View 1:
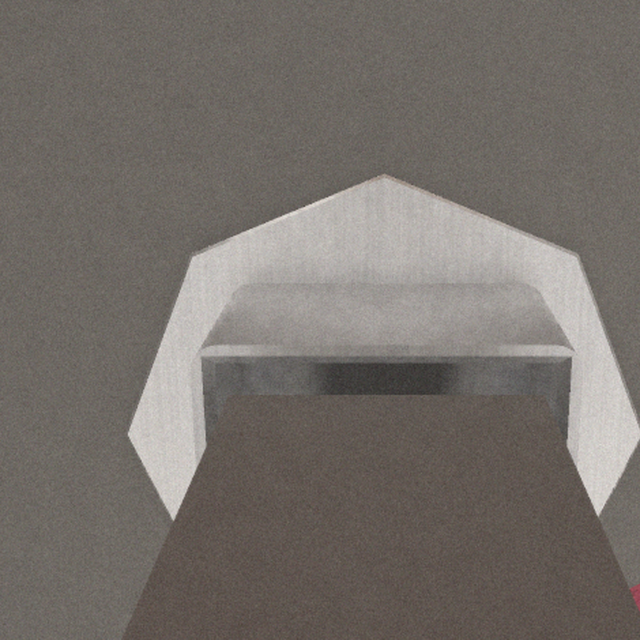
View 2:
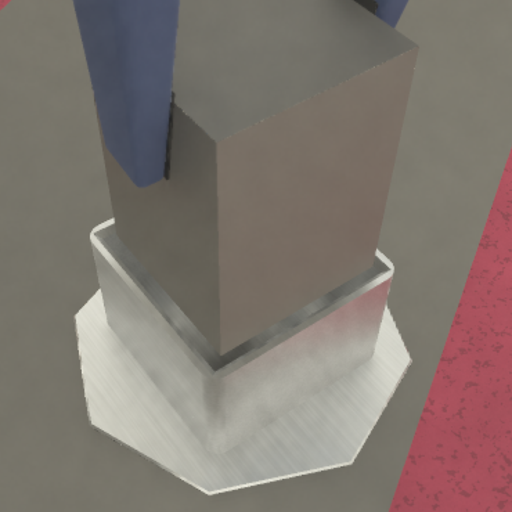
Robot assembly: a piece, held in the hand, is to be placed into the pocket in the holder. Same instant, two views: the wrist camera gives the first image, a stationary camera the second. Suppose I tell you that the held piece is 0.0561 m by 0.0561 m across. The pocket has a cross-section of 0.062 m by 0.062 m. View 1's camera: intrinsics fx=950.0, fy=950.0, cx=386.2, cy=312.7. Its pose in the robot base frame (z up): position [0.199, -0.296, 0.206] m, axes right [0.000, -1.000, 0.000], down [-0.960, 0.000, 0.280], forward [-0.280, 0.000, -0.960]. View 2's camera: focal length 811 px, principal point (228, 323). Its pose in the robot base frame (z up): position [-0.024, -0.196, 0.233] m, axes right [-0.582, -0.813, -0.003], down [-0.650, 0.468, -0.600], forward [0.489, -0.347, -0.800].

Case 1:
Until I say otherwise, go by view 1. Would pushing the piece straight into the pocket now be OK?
Yes. It's lined up and straight, so push it straight in.

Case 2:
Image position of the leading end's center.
(386, 535)

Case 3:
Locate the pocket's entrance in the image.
(386, 522)

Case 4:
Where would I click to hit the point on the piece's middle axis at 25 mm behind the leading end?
(386, 614)

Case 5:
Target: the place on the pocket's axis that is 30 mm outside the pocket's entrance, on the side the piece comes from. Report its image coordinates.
(386, 616)

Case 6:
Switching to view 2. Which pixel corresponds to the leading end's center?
(242, 250)

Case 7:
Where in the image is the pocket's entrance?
(239, 251)

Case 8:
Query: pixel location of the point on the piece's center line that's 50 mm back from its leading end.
(244, 120)

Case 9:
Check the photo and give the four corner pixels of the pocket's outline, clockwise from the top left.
(101, 234), (259, 156), (382, 268), (214, 367)

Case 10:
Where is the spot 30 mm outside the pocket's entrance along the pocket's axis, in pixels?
(240, 179)

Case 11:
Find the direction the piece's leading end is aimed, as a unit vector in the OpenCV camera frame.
[0.00, 0.60, 0.80]

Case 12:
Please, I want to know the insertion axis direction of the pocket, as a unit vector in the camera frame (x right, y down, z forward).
[0.00, 0.60, 0.80]

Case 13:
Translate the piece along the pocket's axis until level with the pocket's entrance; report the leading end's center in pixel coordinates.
(242, 254)

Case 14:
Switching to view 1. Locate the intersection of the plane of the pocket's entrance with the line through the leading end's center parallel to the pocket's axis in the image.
(386, 530)

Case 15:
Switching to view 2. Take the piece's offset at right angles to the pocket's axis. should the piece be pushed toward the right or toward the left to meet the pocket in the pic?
toward the left
